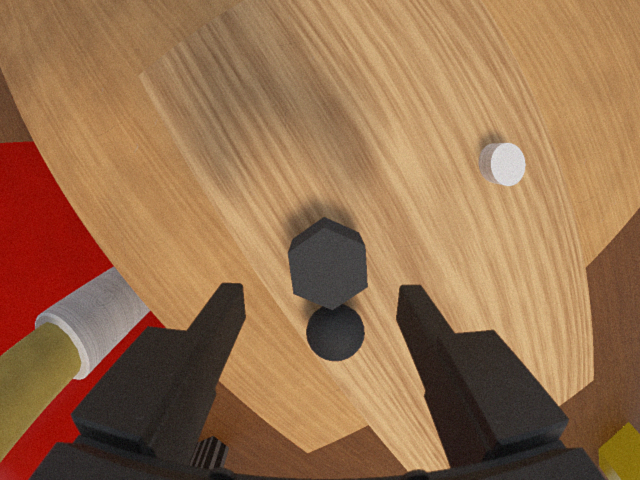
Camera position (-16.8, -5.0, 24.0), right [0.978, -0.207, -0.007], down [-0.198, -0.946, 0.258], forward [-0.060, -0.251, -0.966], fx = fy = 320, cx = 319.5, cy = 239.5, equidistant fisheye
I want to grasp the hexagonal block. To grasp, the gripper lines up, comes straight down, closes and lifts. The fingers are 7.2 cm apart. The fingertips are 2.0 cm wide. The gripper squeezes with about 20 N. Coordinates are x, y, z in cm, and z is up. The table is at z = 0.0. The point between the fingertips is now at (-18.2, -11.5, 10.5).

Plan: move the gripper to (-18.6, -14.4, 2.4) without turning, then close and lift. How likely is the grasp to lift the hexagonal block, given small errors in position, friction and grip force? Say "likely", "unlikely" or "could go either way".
could go either way

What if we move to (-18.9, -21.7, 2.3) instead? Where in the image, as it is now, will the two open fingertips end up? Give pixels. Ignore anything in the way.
(295, 366) and (381, 365)

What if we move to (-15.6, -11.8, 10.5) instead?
(298, 297) and (447, 295)

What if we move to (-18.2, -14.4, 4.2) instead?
(277, 298) and (382, 299)

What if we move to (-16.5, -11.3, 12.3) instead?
(271, 308) and (441, 307)

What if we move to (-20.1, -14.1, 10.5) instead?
(225, 350) and (364, 354)

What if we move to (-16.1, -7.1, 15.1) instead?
(234, 222) and (473, 225)

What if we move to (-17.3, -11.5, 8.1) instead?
(271, 278) and (404, 278)

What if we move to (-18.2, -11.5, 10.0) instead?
(247, 296) and (394, 297)
